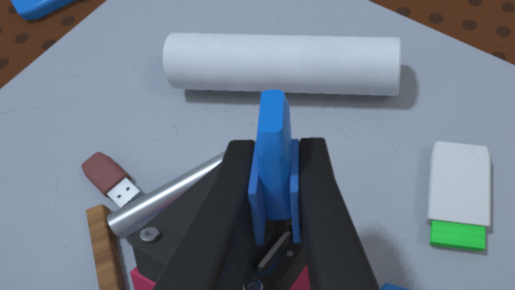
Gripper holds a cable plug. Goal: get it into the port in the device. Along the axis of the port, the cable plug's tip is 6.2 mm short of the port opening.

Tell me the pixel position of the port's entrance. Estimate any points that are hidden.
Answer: (275, 246)
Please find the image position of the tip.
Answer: (282, 207)
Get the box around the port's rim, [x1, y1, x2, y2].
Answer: [251, 224, 296, 272]
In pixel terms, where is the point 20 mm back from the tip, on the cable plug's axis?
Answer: (278, 169)
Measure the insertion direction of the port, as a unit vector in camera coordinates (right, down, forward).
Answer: [-0.16, 0.77, 0.62]
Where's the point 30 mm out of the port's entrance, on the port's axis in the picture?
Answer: (280, 183)
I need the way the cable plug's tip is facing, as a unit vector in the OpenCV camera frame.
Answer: [-0.04, 0.71, 0.71]
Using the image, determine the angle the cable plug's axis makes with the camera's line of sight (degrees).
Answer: 39.1°
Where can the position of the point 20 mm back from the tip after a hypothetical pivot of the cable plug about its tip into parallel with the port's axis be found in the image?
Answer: (286, 166)
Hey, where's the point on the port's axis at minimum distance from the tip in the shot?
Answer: (276, 235)
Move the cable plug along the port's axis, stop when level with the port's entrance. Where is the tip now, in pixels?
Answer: (281, 219)
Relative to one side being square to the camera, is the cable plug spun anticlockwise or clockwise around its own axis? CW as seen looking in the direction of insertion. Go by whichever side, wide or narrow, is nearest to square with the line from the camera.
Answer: Clockwise
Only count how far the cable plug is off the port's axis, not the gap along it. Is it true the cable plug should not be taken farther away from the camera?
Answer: Yes
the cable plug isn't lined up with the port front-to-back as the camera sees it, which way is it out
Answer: back, away from the camera
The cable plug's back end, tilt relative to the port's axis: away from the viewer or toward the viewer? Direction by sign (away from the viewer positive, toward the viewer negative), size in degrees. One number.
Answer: -5.7
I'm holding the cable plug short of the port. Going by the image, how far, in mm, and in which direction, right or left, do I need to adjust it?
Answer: 1 mm, left
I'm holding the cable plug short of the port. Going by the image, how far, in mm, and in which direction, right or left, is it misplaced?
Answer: 1 mm, right
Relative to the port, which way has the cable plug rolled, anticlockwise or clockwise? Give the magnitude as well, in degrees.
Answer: Anticlockwise, 29.4°
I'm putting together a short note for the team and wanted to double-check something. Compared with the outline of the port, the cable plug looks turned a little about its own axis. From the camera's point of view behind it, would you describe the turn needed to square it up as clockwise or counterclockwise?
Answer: Clockwise
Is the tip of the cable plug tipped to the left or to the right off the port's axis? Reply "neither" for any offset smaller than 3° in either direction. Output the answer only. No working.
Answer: Right
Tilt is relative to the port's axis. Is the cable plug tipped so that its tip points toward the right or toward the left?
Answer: Its tip points toward the right.
